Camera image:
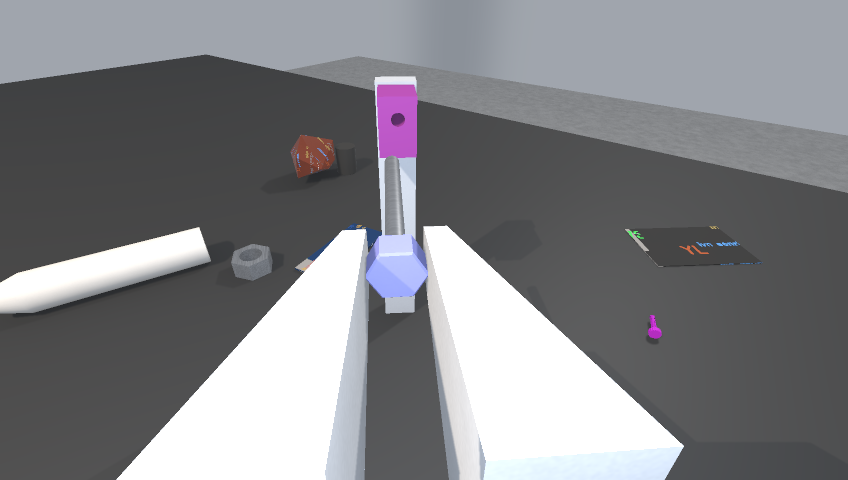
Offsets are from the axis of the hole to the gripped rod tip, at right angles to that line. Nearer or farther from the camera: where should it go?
nearer
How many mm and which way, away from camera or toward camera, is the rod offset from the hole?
4 mm away from the camera.
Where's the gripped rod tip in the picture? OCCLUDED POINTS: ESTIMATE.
(391, 161)
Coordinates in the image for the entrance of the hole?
(397, 119)
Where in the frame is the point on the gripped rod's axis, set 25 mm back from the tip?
(393, 193)
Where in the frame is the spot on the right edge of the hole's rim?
(404, 119)
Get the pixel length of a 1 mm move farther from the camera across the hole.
2.3
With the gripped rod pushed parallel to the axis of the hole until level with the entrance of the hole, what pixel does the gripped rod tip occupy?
(390, 129)
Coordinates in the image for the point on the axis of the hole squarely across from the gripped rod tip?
(401, 151)
